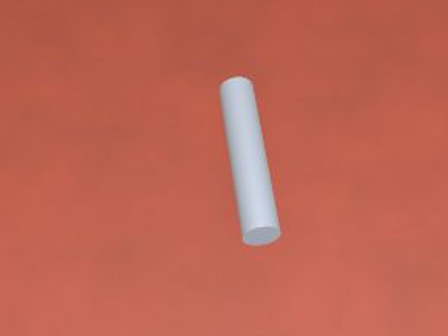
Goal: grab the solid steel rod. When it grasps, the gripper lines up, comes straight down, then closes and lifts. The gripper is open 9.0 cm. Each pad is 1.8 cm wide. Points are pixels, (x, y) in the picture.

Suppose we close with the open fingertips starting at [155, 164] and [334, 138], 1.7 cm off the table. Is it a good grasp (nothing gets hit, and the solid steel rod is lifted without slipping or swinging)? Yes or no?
No
